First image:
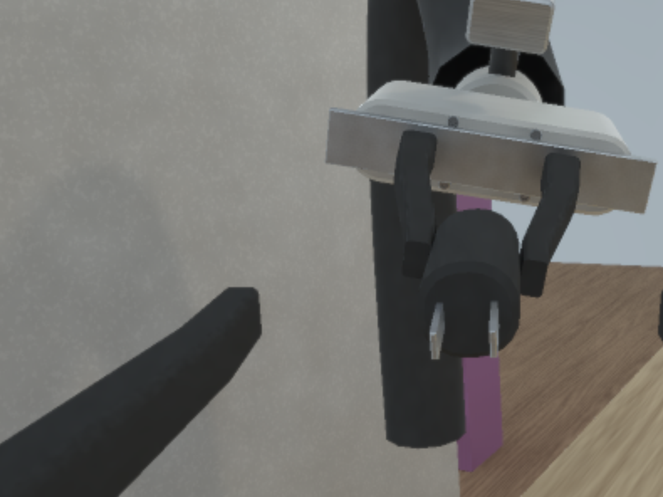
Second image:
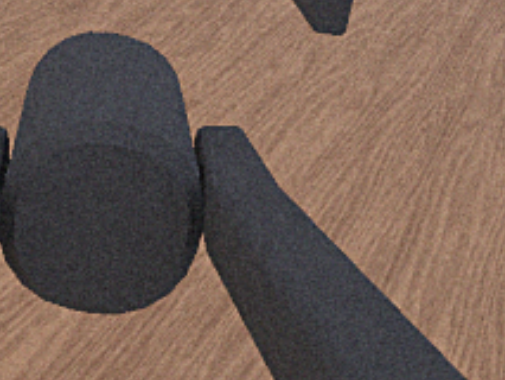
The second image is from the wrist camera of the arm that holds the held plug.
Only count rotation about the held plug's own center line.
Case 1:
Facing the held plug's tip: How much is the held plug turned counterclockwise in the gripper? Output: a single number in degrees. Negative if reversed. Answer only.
+12
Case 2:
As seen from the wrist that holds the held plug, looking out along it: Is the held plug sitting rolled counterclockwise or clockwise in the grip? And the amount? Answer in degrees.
Clockwise, 12°
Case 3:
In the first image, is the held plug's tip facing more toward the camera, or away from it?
Toward
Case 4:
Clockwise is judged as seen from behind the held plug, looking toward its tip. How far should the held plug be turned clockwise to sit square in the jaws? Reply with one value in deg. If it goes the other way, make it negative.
-12
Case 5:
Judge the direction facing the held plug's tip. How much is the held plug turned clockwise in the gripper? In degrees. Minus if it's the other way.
-12
